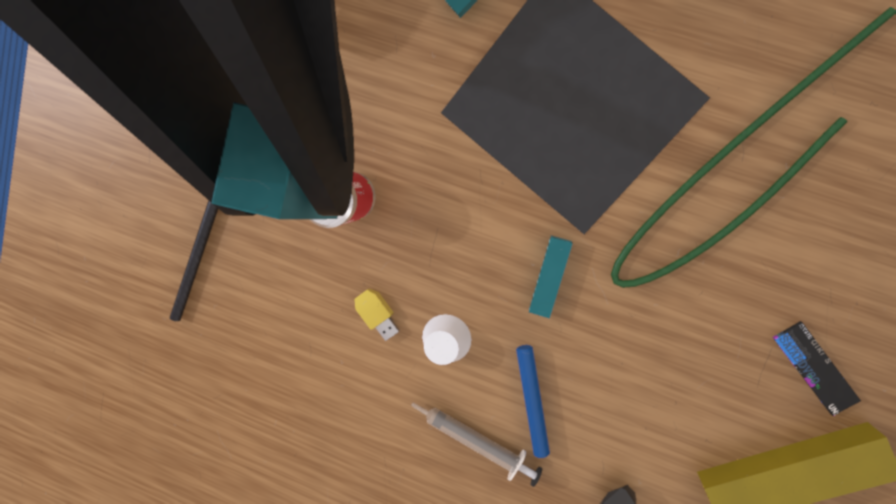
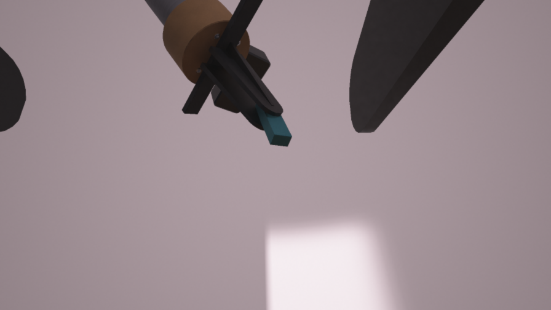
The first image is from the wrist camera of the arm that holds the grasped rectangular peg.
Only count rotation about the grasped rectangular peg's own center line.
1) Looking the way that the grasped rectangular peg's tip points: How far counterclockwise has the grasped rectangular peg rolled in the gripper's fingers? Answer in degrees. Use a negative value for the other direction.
-14
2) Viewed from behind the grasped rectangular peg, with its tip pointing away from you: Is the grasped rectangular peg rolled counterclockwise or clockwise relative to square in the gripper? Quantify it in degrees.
Clockwise, 14°
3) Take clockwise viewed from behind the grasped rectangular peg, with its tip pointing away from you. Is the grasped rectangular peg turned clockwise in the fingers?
Yes
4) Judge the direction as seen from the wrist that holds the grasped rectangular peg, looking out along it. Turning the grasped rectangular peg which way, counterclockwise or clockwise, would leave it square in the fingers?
Counterclockwise
